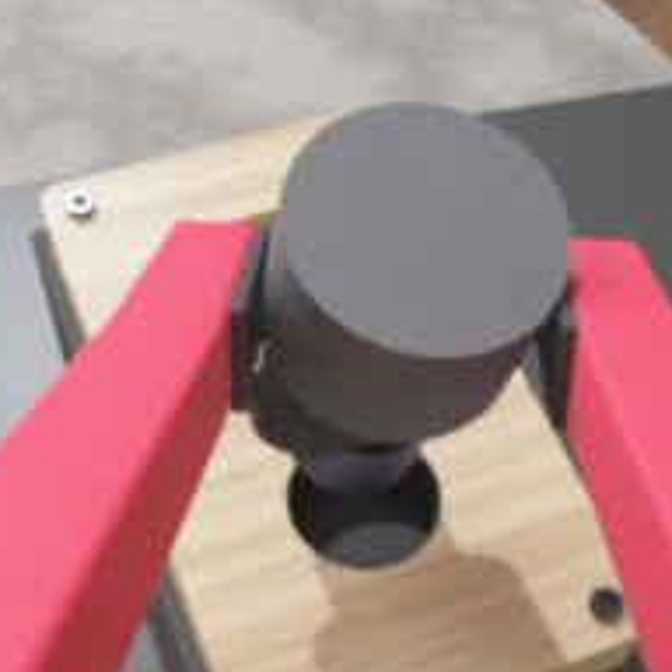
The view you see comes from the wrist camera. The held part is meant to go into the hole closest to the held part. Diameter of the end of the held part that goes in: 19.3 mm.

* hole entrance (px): (364, 497)
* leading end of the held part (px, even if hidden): (351, 429)
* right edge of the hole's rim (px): (440, 506)
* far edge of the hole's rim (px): (372, 431)
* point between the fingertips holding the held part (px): (404, 278)
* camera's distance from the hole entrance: 18.6 cm
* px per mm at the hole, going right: 7.1
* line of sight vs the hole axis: 27 degrees
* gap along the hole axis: 12 mm
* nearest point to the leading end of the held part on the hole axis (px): (369, 458)
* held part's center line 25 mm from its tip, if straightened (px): (362, 325)
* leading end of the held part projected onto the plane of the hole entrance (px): (346, 468)
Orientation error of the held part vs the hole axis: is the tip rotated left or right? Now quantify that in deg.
6 degrees left
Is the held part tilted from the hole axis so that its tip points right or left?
left
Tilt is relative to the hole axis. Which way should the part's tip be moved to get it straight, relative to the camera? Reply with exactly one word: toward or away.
toward
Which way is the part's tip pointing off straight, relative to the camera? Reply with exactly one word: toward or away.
away
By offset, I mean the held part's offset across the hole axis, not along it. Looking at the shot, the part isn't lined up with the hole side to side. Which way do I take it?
Right
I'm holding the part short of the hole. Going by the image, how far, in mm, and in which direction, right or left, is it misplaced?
3 mm, left
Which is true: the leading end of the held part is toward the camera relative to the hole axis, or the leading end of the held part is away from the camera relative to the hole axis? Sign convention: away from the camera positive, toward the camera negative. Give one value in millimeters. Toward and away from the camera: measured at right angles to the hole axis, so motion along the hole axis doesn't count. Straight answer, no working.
4
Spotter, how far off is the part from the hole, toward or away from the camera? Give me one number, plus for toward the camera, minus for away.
-4 mm
